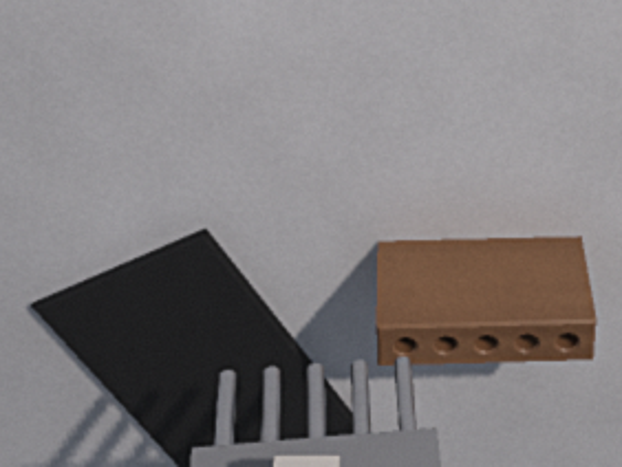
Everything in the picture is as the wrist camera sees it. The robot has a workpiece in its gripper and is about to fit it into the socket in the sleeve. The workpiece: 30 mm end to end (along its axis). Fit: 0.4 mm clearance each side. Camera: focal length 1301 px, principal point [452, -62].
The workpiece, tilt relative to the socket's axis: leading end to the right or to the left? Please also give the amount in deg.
Left, 4 deg
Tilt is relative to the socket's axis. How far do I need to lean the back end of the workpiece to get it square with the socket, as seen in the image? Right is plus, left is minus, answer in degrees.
-4°
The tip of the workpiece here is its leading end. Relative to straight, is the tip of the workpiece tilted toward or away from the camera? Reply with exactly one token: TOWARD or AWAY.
TOWARD
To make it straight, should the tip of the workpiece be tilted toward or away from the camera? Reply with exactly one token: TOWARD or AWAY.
AWAY
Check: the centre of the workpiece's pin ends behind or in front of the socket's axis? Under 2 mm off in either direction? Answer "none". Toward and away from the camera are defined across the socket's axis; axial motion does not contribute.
In front
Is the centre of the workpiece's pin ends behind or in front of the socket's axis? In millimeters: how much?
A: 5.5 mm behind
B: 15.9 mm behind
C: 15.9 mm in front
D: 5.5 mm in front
D
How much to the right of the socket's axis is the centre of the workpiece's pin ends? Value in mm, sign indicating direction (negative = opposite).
-20.7
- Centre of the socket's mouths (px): [486, 344]
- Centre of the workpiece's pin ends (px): [315, 369]
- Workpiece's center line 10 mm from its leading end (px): [316, 442]
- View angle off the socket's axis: 46 deg
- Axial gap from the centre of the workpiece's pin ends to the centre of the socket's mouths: 8.6 mm
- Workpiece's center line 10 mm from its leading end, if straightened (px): [310, 439]
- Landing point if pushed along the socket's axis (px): [319, 315]
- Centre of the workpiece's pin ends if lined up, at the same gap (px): [490, 399]
